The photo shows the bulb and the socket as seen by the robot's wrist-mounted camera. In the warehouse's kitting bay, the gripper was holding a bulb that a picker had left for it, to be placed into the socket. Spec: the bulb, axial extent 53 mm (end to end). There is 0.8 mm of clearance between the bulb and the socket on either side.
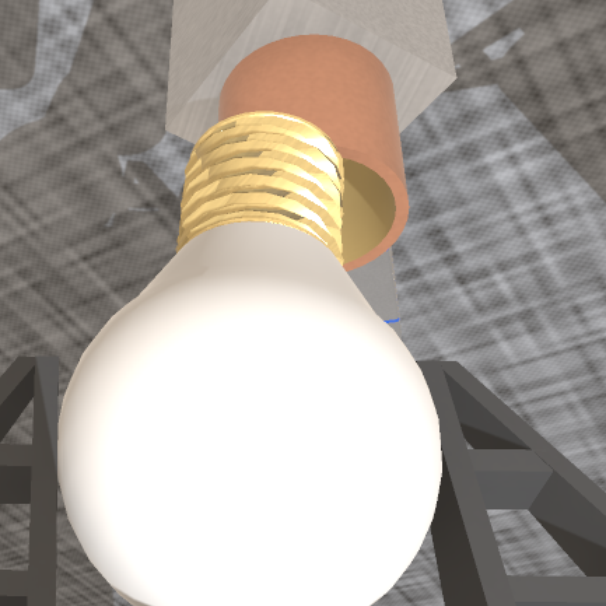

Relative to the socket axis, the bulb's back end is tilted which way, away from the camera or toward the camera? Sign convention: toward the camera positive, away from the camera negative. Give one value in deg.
2

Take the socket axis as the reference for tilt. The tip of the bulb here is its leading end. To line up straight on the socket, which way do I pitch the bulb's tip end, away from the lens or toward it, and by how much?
Toward the lens, 2°

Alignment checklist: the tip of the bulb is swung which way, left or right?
right

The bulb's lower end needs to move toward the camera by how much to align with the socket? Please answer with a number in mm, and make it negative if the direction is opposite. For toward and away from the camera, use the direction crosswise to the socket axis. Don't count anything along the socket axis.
-8.5

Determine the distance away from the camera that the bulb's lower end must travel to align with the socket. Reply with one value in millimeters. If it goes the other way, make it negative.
8.5

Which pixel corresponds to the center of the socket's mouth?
[311, 215]

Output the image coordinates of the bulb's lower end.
[264, 167]

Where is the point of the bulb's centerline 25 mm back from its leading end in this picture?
[251, 345]

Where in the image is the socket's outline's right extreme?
[395, 211]

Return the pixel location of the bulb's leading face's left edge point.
[193, 169]

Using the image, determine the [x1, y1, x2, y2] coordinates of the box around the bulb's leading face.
[193, 111, 337, 218]

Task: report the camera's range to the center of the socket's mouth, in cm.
13.1 cm

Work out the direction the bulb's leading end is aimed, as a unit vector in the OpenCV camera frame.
[0.17, -0.75, 0.64]

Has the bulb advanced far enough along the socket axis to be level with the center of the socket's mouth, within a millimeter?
Yes

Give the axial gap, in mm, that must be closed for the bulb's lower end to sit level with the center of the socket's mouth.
0.6 mm

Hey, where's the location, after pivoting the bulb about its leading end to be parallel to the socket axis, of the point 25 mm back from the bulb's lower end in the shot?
[267, 349]

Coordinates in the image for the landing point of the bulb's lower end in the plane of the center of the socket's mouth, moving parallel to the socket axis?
[264, 163]
